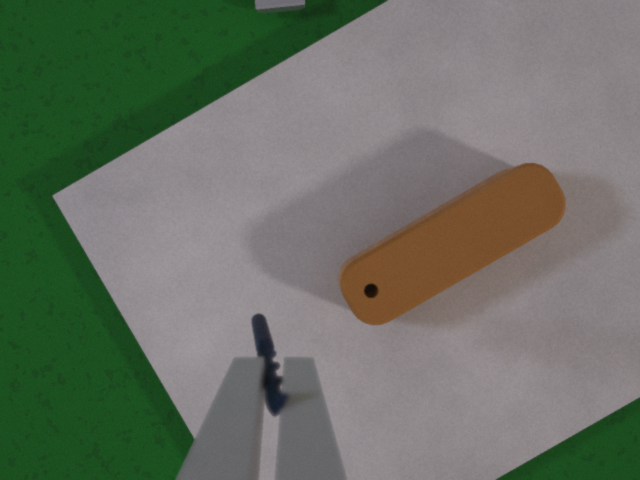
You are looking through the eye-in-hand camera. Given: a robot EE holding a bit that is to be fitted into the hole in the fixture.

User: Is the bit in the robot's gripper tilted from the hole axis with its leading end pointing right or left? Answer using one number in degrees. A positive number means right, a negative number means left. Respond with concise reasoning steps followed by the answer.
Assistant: Leading end at [258, 320]
50 mm back along its center line: [274, 386]
If it were straight, that would be at [226, 374]
The difference has a component of 47.3 px right
At about 7.14 px/mm, that's 47.3 / 7.14 = 6.6 mm
Its tail end leans asin(6.6 / 50) = 8° that way, so its leading end points left
Final answer: -8
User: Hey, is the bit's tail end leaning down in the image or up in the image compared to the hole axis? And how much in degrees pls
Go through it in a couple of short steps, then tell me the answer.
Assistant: Leading end at [258, 320]
50 mm back along its center line: [274, 386]
If it were straight, that would be at [226, 374]
The difference has a component of 13.0 px down in the image
At about 7.11 px/mm, that's 13.0 / 7.11 = 1.8 mm
Its tail end leans asin(1.8 / 50) = 2° that way, so its leading end points up in the image
Final answer: 2 degrees down
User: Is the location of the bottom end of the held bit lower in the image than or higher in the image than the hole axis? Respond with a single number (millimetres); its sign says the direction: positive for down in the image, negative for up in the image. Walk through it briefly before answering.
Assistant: Leading end at [258, 320], hole at [371, 290]
Gap along the axis ≈ 26.3 mm
Pushed straight in, it lands at [267, 305]
Its miss has a component of 14.6 px down in the image
Scale that way ≈ 3.87 px/mm
Offset = 14.6 / 3.87 = 3.8 mm
Final answer: +3.8
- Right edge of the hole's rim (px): [378, 290]
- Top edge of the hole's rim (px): [371, 283]
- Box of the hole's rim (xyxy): [363, 283, 378, 298]
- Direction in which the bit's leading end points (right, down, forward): [-0.13, -0.06, 0.99]
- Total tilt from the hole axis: 8 degrees
